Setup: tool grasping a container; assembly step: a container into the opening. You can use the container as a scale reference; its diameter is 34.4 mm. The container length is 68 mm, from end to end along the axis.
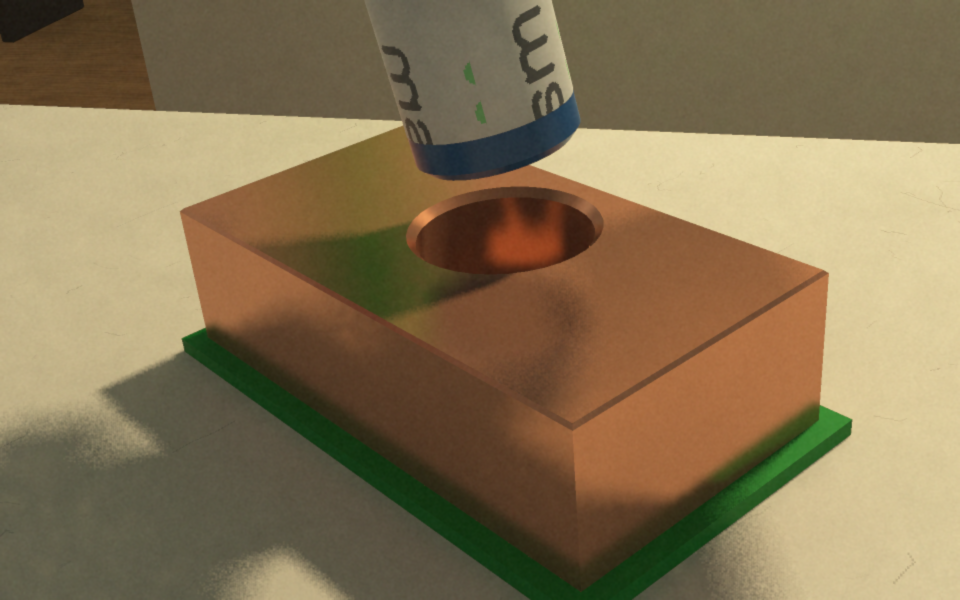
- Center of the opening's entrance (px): (504, 227)
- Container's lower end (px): (499, 149)
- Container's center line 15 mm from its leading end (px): (480, 79)
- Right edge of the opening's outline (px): (594, 220)
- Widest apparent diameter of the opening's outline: 180 px
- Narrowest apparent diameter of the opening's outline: 79 px
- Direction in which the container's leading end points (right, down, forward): [0.26, 0.87, 0.41]
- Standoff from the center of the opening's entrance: 17.8 mm
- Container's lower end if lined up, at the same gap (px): (498, 148)
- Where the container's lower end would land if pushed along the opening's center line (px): (506, 228)
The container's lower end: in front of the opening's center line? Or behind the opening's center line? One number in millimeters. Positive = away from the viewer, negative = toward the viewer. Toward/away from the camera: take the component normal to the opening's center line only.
-0.6
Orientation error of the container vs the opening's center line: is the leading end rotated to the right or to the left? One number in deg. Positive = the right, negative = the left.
11
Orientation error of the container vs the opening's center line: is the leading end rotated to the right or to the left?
Right
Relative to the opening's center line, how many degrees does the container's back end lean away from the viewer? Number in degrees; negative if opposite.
4
